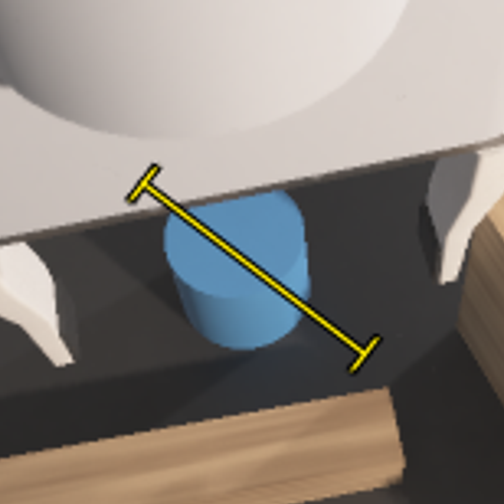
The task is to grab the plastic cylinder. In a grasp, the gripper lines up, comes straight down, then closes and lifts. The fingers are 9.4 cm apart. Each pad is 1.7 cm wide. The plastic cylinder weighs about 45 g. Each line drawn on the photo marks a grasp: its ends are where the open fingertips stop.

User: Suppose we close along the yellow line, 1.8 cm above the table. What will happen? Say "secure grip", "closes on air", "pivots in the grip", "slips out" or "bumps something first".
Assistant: secure grip
